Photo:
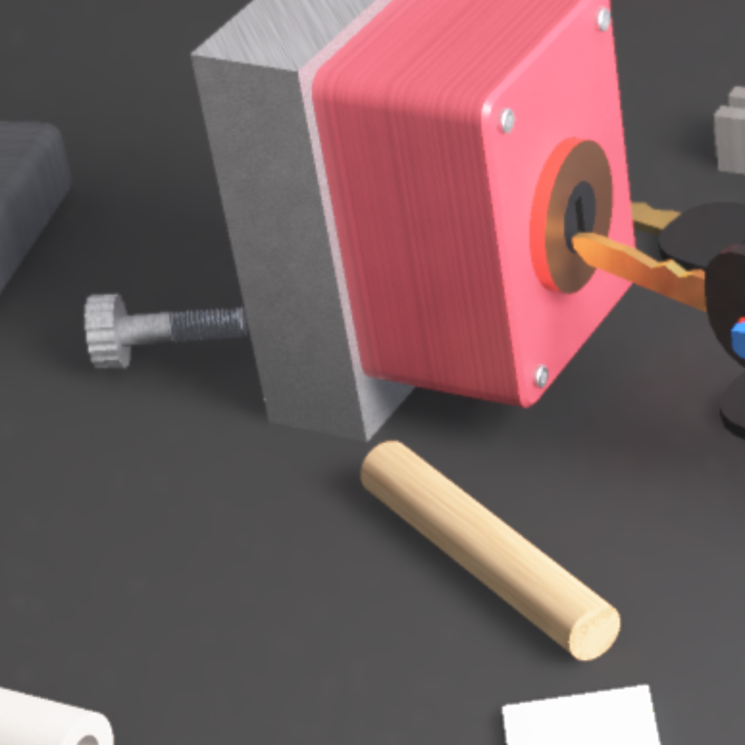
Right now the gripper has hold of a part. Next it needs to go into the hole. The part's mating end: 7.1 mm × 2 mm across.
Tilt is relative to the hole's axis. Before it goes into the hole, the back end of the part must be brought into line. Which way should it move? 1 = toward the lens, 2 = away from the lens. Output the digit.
2

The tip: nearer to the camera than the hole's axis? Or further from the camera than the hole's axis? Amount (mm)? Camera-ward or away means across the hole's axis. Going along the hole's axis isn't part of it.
Nearer, 2.9 mm

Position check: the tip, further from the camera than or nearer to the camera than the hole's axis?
Nearer

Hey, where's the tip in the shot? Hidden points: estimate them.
(576, 240)

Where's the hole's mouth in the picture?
(579, 217)

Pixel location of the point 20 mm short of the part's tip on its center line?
(661, 273)

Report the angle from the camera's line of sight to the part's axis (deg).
52.3°

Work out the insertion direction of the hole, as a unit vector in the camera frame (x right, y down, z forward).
[-0.93, -0.20, 0.30]

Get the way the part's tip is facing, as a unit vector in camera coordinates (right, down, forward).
[-0.79, -0.37, 0.48]

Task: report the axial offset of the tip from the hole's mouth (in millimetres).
1.4 mm

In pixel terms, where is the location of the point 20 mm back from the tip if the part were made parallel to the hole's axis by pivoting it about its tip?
(678, 257)

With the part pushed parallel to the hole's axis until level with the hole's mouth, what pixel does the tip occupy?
(569, 238)
